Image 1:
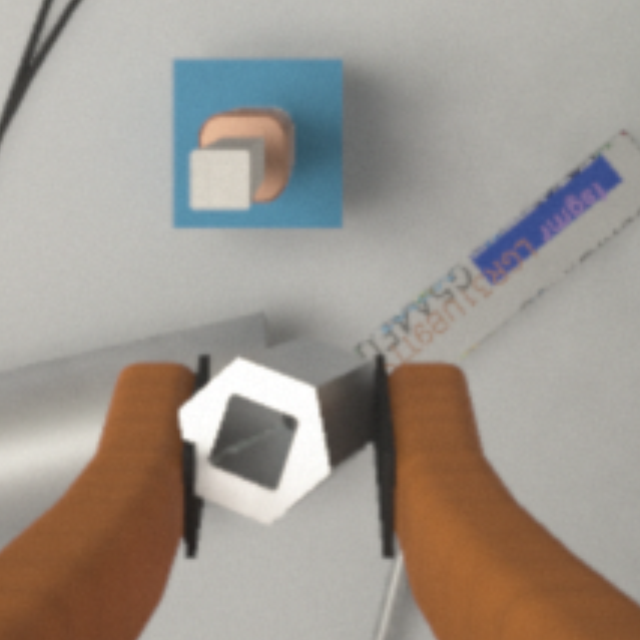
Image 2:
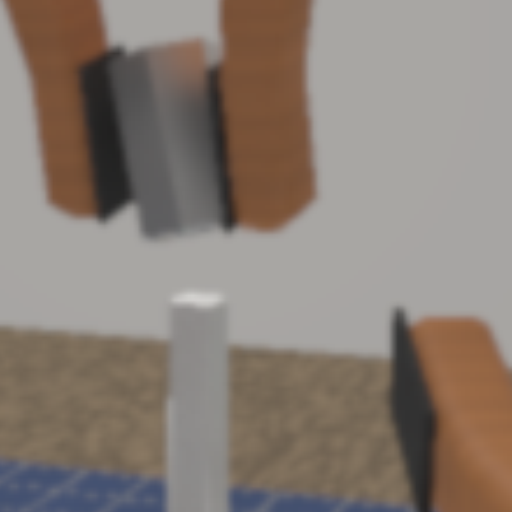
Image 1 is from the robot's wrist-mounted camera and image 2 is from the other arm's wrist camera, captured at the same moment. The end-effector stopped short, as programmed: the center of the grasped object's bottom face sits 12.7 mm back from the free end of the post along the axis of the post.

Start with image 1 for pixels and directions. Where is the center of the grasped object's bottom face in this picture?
(320, 405)

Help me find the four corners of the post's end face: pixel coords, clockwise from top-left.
(190, 150), (249, 150), (249, 209), (190, 209)

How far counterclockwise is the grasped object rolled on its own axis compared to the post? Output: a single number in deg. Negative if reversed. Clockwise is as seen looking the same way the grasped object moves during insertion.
-18

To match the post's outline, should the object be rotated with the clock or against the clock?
against

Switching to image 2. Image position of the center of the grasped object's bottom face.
(198, 231)

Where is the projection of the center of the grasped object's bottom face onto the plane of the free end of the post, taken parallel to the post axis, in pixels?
(198, 335)

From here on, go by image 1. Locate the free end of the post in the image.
(220, 179)

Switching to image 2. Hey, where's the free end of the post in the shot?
(199, 299)

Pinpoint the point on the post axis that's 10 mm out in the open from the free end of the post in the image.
(199, 226)

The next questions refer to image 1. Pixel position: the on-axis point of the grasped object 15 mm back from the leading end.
(278, 428)

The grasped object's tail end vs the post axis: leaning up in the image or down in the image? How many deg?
4 degrees up

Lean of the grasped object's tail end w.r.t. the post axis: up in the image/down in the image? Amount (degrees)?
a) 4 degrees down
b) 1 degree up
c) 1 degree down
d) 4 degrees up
d

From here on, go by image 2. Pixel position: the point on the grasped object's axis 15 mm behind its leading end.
(174, 111)

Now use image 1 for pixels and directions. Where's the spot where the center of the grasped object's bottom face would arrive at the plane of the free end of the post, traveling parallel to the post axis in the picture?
(319, 380)

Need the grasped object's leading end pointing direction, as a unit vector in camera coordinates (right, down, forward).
[0.26, 0.06, 0.96]

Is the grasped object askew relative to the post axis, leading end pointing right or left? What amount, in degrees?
15 degrees right

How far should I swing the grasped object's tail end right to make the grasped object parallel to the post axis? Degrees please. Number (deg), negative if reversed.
15

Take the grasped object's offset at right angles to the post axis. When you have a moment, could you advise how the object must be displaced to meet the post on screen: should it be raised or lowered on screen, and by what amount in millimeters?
Raised, 22 mm

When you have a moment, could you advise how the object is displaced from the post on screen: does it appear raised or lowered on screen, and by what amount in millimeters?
Lowered, 22 mm
